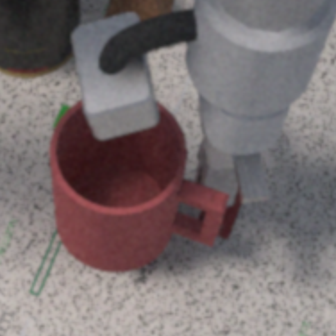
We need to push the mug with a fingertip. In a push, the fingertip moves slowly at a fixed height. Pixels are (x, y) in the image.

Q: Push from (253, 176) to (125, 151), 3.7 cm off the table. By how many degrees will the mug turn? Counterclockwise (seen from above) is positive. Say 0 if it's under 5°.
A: 36
